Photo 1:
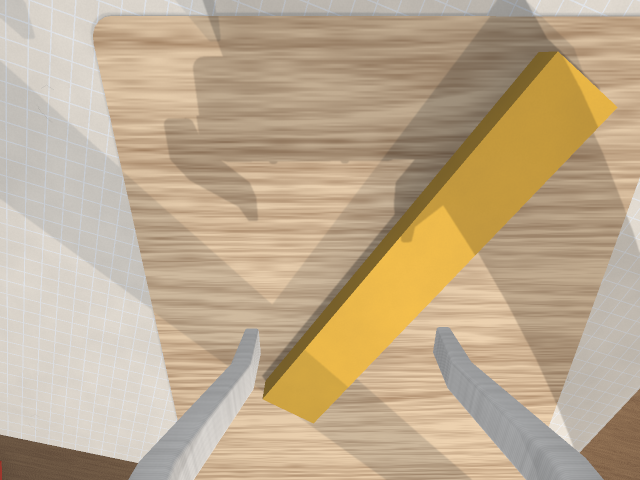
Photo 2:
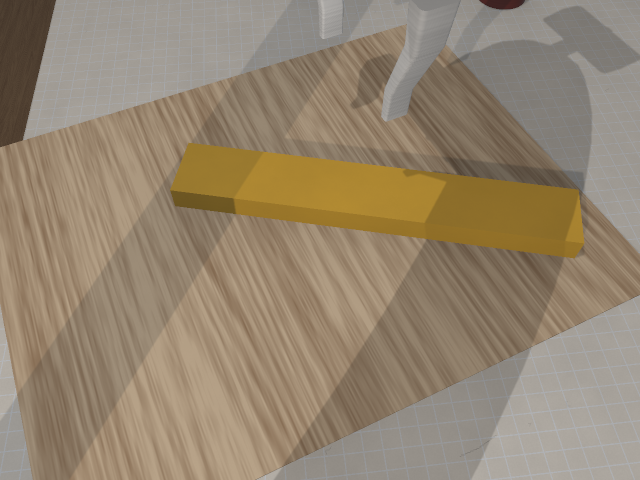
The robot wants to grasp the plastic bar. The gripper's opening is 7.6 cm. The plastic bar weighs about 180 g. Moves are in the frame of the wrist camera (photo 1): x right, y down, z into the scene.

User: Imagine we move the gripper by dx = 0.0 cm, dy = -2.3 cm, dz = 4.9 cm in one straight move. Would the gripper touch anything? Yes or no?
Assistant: No

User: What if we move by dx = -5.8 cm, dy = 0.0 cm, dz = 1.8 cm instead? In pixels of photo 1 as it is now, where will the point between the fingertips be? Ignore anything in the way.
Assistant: (224, 331)

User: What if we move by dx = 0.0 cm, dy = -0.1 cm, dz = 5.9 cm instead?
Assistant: (340, 312)
